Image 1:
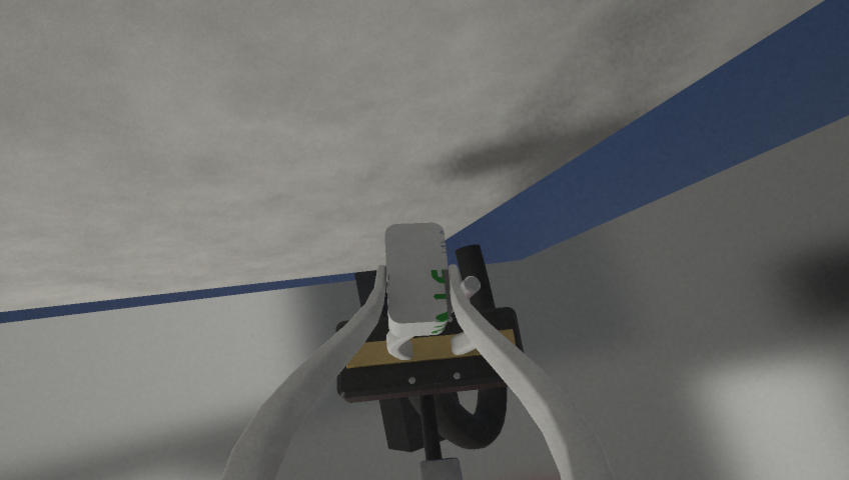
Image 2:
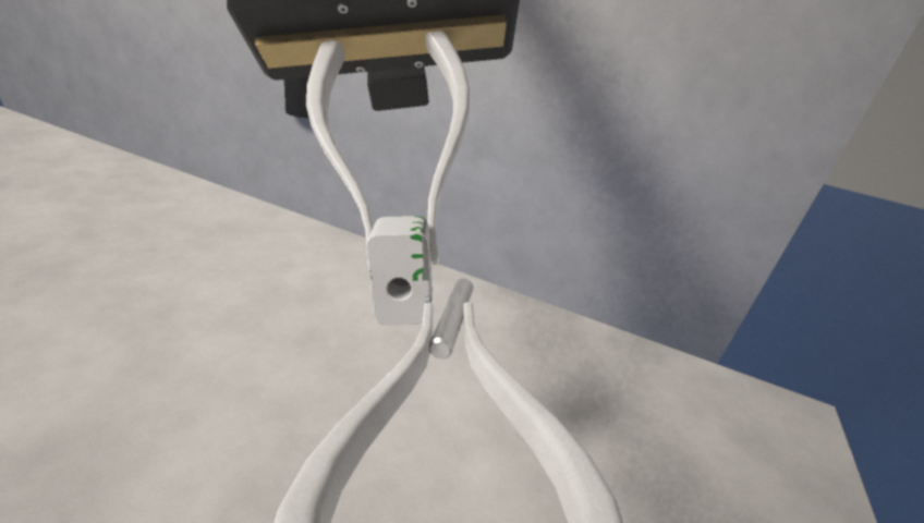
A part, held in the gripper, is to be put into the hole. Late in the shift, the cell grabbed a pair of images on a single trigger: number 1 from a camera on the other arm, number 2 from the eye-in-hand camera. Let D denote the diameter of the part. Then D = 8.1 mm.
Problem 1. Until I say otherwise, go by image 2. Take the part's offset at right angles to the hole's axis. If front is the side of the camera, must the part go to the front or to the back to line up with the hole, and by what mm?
To the back, 4 mm.
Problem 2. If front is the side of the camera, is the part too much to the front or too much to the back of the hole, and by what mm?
Too much to the front, 4 mm.
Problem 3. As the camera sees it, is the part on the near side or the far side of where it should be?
the near side
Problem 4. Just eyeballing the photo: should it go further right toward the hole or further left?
It should go further left.
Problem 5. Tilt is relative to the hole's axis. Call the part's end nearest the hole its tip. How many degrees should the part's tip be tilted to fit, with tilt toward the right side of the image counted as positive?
-11°
